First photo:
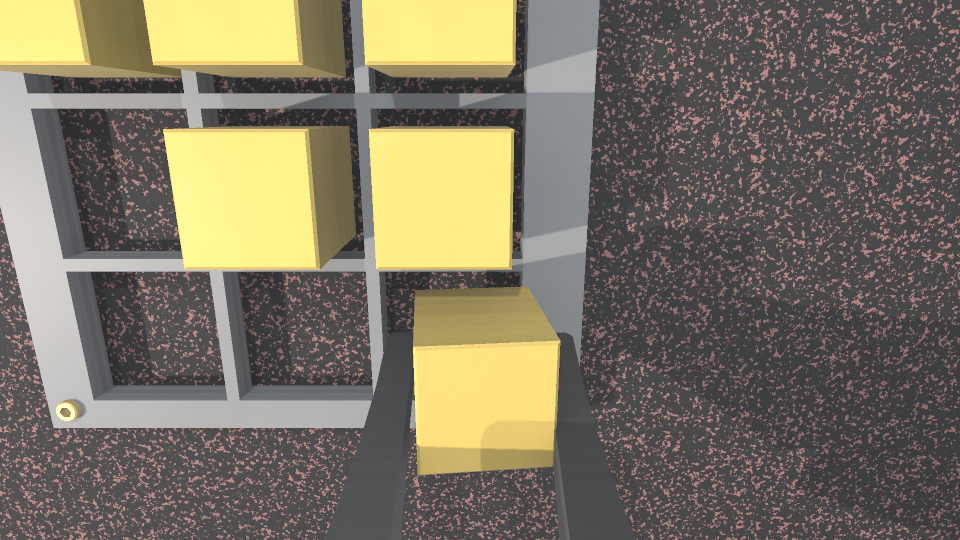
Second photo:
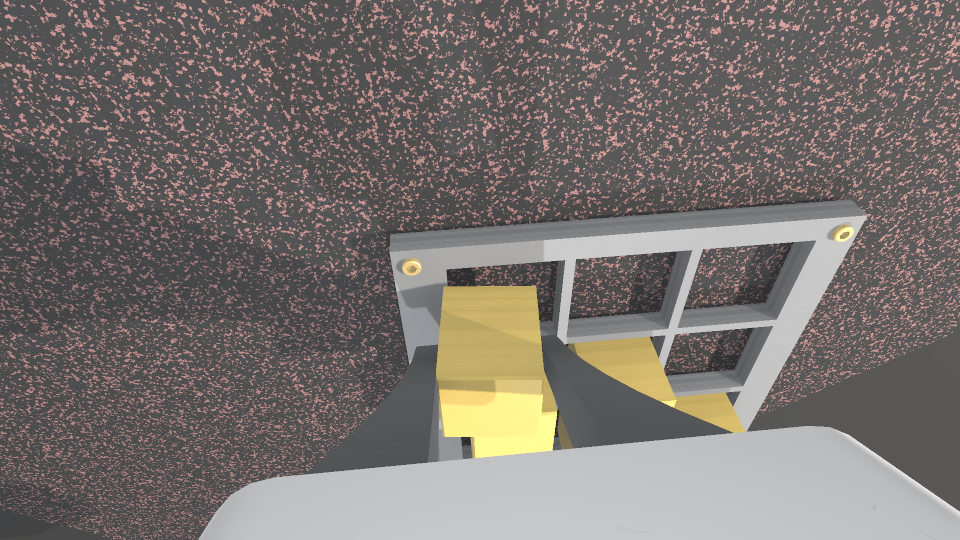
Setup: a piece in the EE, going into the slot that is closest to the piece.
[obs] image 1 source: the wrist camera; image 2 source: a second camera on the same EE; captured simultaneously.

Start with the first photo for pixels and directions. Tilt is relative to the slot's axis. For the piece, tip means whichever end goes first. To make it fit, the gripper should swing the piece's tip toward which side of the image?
Right

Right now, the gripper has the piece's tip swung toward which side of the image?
Left

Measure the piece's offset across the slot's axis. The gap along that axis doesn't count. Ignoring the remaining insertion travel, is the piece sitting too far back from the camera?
No.

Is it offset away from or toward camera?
Toward

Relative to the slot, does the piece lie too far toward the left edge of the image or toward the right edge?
It lies too far toward the right edge.
